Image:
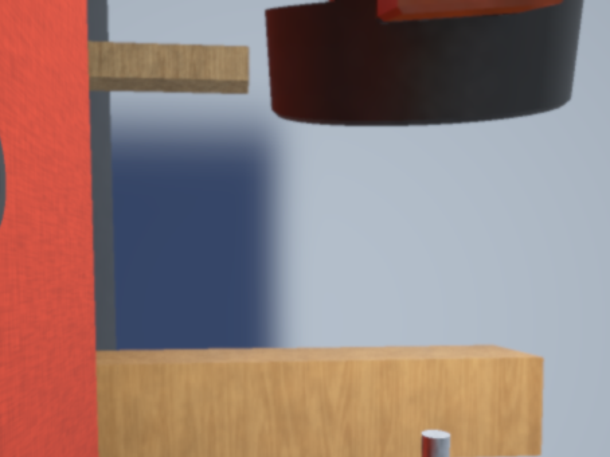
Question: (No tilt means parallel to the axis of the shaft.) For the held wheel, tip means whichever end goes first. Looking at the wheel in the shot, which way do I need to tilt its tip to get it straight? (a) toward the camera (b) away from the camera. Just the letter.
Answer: a

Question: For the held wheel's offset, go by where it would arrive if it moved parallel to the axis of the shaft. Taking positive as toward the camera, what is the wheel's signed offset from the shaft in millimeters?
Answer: +2 mm

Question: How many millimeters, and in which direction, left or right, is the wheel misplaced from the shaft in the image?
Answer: 5 mm, left

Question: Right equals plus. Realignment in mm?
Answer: 5 mm

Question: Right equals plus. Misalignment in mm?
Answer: -5 mm
